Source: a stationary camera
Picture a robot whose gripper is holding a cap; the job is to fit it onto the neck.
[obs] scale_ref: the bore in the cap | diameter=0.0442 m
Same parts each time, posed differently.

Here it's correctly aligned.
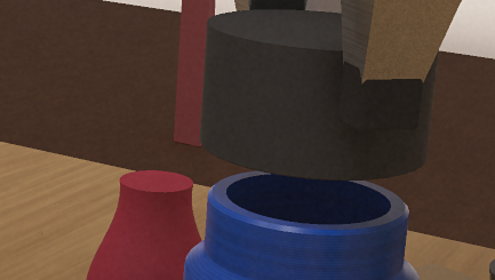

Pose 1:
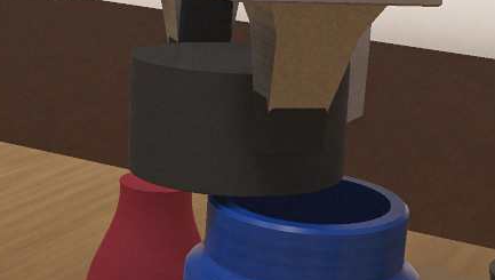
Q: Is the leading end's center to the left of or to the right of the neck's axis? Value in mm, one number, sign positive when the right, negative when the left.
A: -16.3
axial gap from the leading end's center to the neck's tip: 1.5 mm

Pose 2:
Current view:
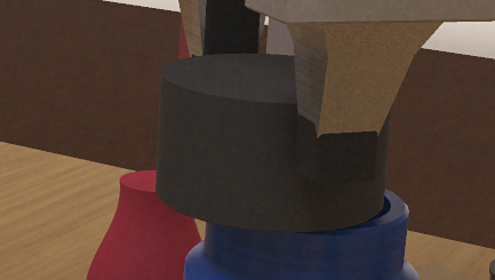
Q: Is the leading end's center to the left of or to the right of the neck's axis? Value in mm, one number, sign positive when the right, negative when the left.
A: -8.3
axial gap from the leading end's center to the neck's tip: 1.2 mm

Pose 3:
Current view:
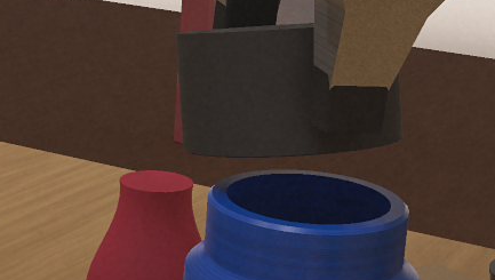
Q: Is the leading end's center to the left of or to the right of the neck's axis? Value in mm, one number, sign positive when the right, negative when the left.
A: -4.4
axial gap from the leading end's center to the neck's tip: 9.4 mm

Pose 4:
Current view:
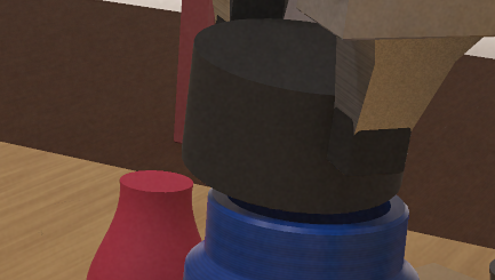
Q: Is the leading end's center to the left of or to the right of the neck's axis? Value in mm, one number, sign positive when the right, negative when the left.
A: -4.2
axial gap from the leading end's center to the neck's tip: 5.5 mm

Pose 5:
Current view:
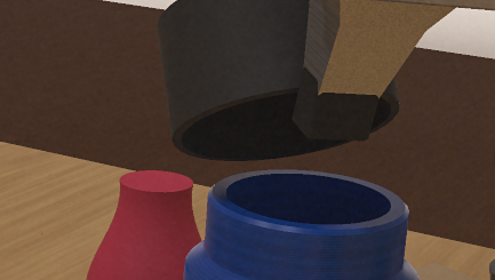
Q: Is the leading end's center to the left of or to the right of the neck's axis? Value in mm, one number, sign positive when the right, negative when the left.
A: -5.9
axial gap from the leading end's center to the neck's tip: 15.8 mm

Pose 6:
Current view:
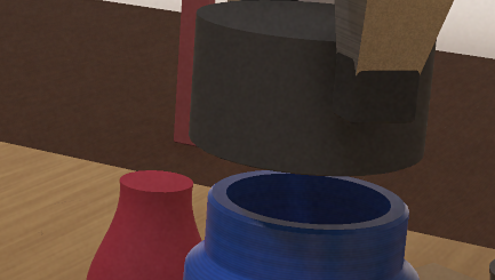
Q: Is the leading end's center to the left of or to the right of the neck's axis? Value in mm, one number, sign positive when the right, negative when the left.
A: -1.5
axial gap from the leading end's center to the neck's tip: 14.3 mm

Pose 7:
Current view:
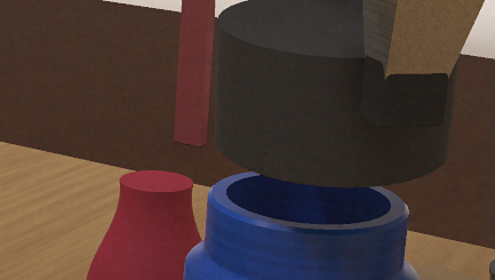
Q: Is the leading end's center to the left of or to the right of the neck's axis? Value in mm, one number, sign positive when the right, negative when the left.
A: 3.7
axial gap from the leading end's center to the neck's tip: 14.3 mm
